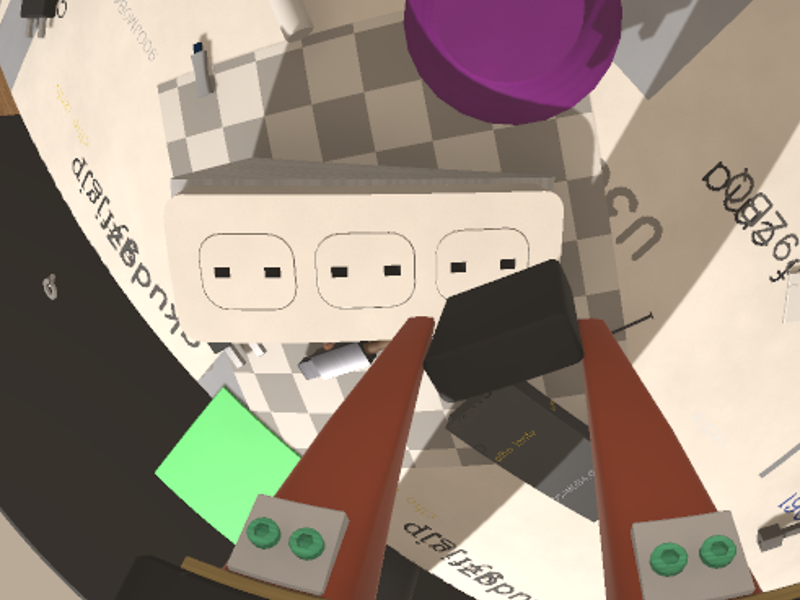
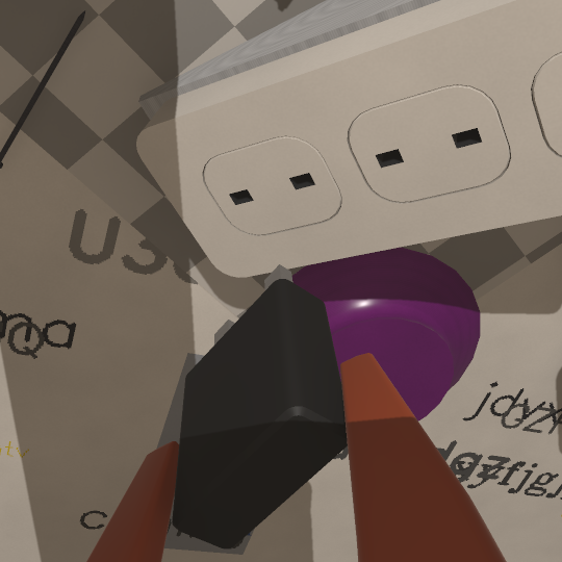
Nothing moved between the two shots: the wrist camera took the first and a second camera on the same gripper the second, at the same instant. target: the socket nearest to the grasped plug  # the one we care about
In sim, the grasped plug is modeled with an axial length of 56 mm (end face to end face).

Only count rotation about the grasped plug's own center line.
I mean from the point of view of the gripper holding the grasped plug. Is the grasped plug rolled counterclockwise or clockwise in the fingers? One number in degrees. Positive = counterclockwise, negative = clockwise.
22
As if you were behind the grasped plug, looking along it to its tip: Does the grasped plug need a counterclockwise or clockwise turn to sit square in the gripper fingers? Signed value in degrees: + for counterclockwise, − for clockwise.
-22
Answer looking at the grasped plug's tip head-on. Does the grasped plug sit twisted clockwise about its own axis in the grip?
yes
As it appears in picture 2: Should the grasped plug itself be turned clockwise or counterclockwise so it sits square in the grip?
clockwise
